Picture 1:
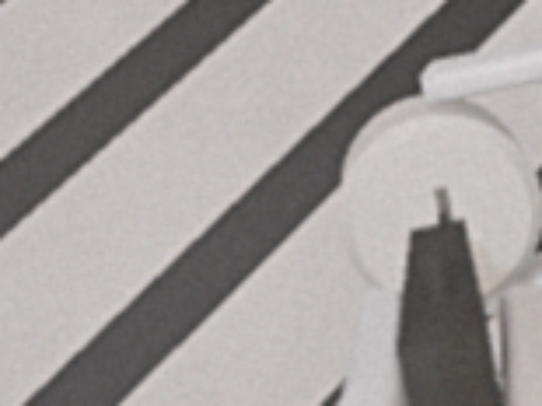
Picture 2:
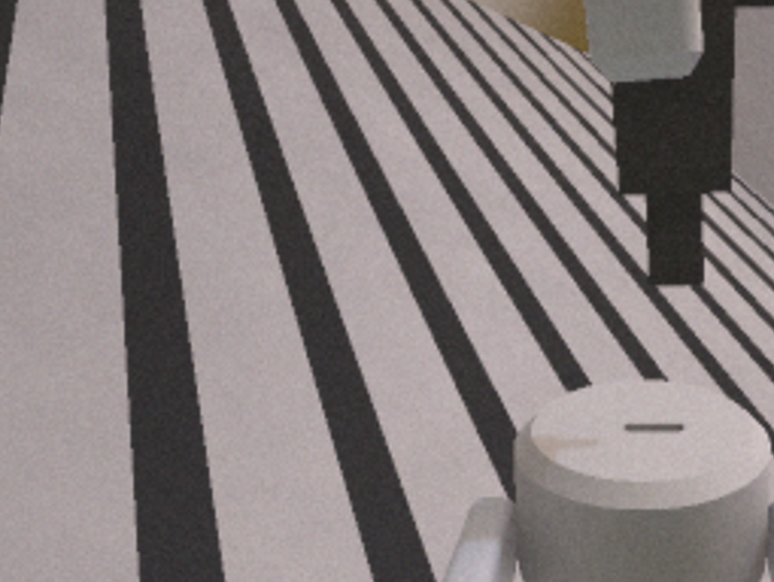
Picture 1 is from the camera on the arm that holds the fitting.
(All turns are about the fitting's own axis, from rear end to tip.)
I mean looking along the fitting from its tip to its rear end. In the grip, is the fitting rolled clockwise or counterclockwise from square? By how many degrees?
Clockwise, 12 deg
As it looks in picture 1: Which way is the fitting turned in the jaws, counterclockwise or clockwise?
Counterclockwise
